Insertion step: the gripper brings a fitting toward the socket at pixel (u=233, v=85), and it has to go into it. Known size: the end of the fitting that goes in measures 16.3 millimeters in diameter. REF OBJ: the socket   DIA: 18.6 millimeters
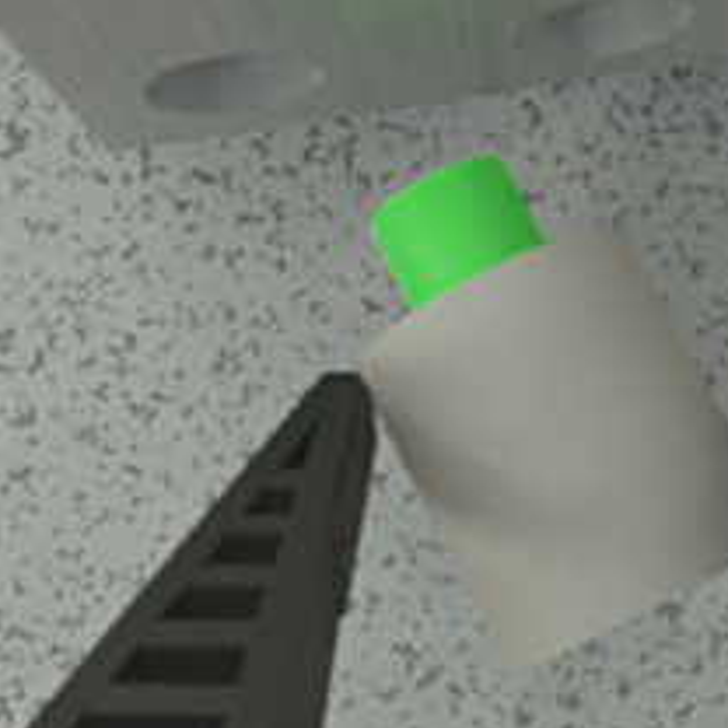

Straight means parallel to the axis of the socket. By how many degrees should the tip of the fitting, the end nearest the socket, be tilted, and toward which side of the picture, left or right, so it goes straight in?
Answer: 18° to the right

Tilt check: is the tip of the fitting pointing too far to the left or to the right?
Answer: left

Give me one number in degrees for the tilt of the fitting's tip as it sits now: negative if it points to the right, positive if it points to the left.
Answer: +18°

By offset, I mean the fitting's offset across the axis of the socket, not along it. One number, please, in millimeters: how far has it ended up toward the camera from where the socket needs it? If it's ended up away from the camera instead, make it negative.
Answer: -10.3 mm

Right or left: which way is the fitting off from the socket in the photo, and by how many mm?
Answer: Right, 19.6 mm
